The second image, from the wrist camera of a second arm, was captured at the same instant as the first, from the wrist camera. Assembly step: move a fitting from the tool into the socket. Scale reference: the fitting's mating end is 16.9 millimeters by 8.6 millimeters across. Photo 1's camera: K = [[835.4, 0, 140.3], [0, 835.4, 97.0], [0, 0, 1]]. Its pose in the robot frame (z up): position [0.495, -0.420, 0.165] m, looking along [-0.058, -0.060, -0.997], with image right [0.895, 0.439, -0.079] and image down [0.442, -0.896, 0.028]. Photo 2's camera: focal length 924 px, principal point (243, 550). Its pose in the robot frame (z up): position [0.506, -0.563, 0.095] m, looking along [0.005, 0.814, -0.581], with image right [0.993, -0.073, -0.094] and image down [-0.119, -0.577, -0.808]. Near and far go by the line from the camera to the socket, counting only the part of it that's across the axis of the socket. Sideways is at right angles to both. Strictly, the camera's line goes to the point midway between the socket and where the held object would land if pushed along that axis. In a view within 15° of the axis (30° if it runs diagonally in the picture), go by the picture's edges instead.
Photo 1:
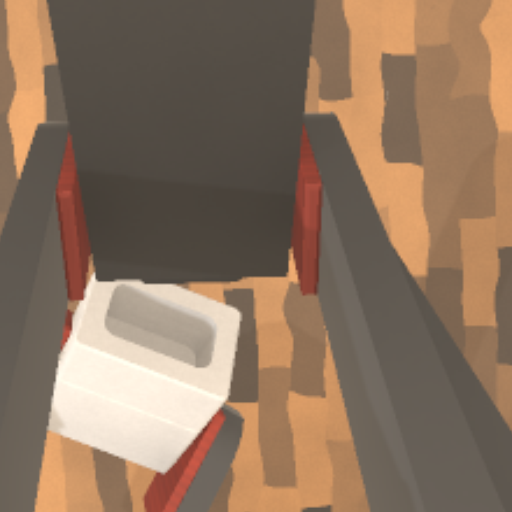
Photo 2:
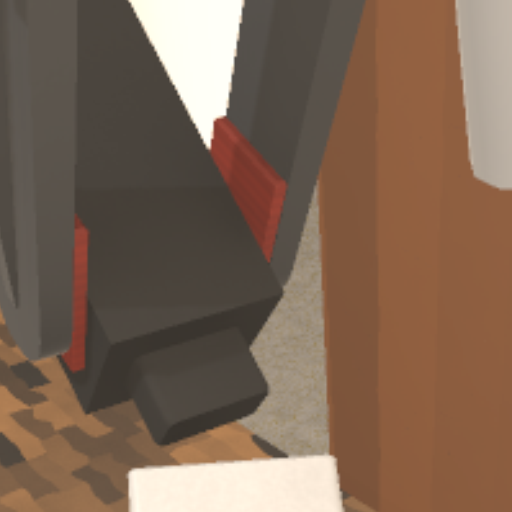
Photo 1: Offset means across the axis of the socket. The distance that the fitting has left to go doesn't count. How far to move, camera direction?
5 mm toward the camera.
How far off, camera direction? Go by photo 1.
5 mm too far from the camera.
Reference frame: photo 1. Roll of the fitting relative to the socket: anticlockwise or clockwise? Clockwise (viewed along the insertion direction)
anticlockwise
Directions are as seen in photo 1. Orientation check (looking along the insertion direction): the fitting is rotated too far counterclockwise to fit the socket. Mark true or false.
True
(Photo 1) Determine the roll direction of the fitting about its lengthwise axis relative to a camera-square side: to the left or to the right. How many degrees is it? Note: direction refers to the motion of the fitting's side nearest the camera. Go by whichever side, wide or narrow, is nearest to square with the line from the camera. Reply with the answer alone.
0°
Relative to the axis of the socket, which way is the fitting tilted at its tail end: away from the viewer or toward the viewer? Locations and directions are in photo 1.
toward
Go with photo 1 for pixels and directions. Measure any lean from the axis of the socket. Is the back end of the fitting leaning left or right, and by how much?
Left, 18°
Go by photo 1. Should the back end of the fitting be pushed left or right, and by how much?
Right, 18°
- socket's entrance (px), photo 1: (161, 325)
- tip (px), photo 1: (190, 260)
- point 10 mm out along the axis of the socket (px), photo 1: (182, 292)
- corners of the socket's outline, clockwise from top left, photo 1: (116, 280), (219, 319), (209, 372), (101, 330)
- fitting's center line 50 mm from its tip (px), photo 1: (181, 6)
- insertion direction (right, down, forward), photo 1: [-0.30, 0.69, 0.66]
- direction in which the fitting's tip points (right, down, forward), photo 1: [0.06, 0.72, 0.69]
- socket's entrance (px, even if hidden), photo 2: (227, 485)
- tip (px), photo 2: (214, 419)
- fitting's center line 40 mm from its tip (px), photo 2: (93, 181)
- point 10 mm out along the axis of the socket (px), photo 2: (219, 416)
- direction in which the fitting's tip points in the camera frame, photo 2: [0.44, 0.89, -0.14]
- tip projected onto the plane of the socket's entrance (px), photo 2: (223, 498)
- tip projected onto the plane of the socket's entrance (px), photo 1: (166, 300)
